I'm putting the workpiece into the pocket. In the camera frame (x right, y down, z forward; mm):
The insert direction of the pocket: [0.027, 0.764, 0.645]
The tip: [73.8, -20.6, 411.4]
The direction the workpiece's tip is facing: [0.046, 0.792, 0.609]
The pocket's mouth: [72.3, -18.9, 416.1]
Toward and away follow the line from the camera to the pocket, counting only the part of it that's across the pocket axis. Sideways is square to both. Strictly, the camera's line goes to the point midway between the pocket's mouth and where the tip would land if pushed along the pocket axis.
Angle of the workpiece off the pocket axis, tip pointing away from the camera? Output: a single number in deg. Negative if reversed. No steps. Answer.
-2
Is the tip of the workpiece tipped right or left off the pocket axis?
Right
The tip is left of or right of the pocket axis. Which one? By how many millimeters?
2 mm right
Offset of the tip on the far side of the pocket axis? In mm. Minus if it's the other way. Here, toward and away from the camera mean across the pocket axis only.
-2
